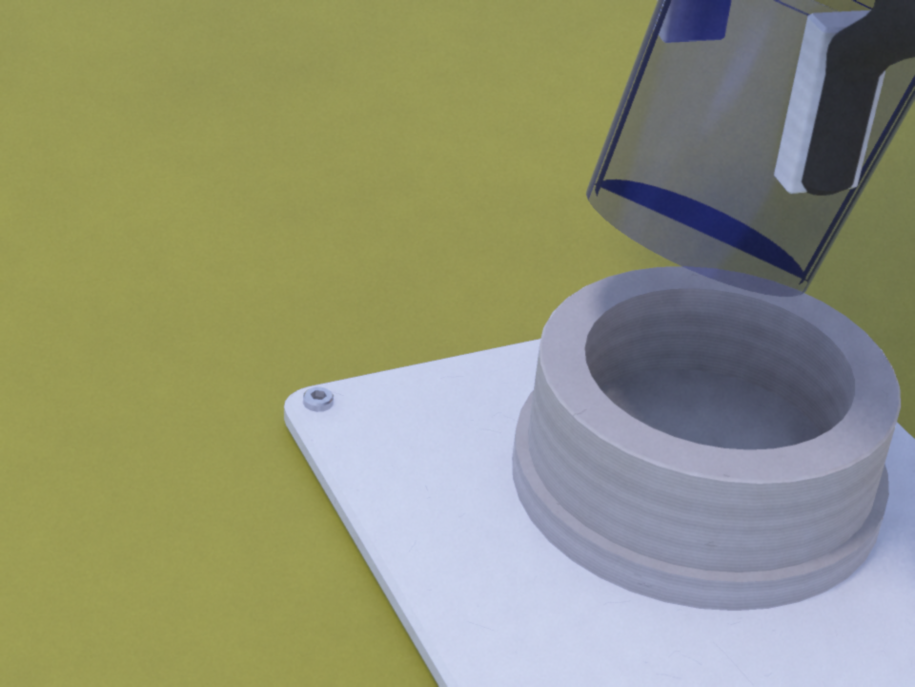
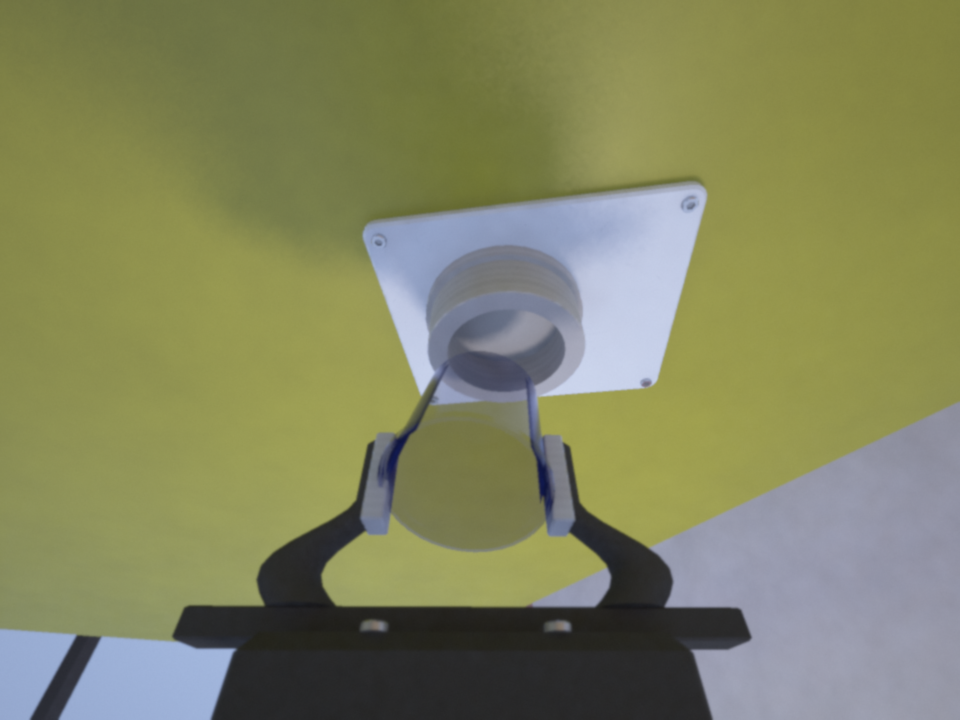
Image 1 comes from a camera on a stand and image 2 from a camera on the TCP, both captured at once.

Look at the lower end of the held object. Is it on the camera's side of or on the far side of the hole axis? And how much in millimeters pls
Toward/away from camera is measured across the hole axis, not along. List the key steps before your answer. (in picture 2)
Picture 2: leading end at (481, 400), hole at (506, 354)
Picture 1: leading end at (697, 237), hole at (719, 364)
Let g be the gap along the axis, d the offset away from picture 2's camera, and s the offset to the right in picture 2
s ≈ -8.7 mm
In picture 2 it looks 14.4 mm out along the axis: 0.72 g + 0.69 d + 0.03 s = 14.4
In picture 1 it looks 17.9 mm out along the axis: 0.82 g - 0.32 d - 0.47 s = 17.9
Solving: g = 17.9 mm, d = 2.6 mm
Answer: far side, 2.6 mm

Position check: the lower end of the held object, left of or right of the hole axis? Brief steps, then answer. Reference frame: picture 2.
Leading end at (481, 400), hole at (506, 354)
Gap along the axis ≈ 17.8 mm
Pushed straight in, it lands at (481, 361)
Its miss has a component of 24.7 px left
Scale that way ≈ 2.83 px/mm
Offset = 24.7 / 2.83 = 8.7 mm
Answer: left

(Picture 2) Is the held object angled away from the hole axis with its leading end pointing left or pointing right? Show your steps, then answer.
Leading end at (481, 400)
30 mm back along its center line: (470, 461)
If it were straight, that would be at (482, 486)
The difference has a component of 10.3 px left
At about 3.69 px/mm, that's 10.3 / 3.69 = 2.8 mm
Its tail end leans asin(2.8 / 30) = 5° that way, so its leading end points right
Answer: right

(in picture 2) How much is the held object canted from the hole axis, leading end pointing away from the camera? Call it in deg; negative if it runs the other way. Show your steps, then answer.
If it were straight, the held object would be seen about 52° from end-on
It's seen about 33° from end-on
Its tail end leans 52 - 33 = 19° towards the camera, so its leading end points away from the camera
Answer: 19

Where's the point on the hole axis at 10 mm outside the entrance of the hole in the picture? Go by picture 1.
(730, 309)

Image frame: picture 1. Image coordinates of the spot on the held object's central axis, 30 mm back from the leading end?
(783, 52)

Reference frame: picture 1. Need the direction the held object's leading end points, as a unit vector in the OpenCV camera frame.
[-0.36, 0.86, 0.36]

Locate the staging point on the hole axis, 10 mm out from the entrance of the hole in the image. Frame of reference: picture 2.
(507, 376)

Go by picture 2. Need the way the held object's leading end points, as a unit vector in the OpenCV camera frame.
[0.11, -0.45, 0.89]

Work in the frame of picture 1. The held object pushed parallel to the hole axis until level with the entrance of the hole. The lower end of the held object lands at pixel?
(678, 334)
